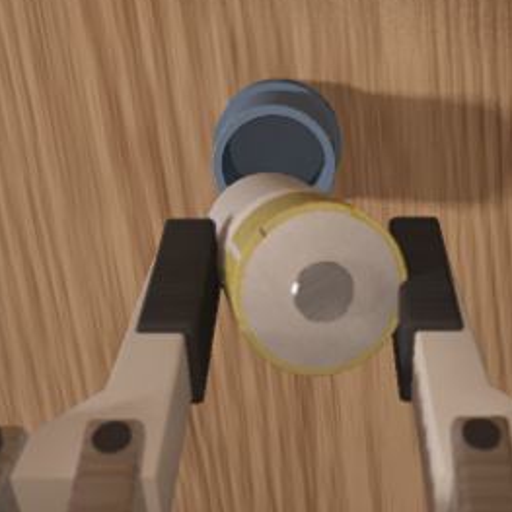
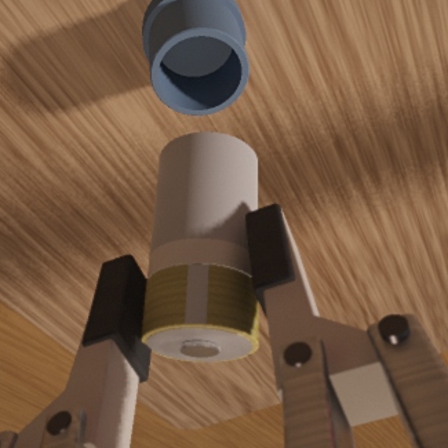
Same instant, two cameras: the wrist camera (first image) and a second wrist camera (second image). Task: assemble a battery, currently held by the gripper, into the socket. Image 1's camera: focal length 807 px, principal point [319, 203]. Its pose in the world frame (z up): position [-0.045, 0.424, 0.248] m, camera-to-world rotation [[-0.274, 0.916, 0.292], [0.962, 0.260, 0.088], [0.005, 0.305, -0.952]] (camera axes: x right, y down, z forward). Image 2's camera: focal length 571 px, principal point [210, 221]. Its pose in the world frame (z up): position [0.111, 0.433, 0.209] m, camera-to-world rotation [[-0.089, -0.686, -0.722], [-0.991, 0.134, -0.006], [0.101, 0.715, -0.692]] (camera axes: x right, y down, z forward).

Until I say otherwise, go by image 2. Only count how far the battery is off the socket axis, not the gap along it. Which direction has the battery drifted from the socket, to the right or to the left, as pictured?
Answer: It has drifted to the left.
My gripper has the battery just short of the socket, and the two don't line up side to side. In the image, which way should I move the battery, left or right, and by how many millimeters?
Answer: Right, 1.6 mm
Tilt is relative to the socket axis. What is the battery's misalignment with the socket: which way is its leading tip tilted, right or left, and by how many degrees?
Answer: Right, 9 degrees
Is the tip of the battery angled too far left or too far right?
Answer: Too far right
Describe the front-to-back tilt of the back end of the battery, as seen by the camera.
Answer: Leaning away from the camera
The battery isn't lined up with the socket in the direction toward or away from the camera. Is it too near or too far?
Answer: Too near
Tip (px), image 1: [268, 235]
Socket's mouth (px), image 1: [274, 166]
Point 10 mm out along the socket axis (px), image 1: [272, 176]
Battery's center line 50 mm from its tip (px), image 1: [322, 290]
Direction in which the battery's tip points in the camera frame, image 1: [-0.22, -0.12, 0.97]
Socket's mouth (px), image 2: [200, 75]
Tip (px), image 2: [208, 161]
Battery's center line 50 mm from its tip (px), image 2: [199, 346]
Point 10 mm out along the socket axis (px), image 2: [203, 92]
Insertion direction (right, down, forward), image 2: [-0.10, -0.71, 0.69]
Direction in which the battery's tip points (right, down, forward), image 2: [0.04, -0.86, 0.50]
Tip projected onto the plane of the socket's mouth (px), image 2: [194, 70]
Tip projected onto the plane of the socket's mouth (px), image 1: [278, 175]
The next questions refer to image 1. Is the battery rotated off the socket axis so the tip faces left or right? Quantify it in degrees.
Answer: Left, 10 degrees
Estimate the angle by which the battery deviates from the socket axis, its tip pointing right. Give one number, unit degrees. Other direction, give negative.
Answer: -10
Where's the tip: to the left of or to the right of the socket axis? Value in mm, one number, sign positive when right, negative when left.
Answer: 1.5
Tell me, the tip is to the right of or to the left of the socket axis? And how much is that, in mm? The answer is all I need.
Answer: Right, 1.5 mm
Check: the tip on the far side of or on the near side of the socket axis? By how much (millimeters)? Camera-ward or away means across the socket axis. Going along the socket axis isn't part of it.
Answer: Far side, 2.2 mm
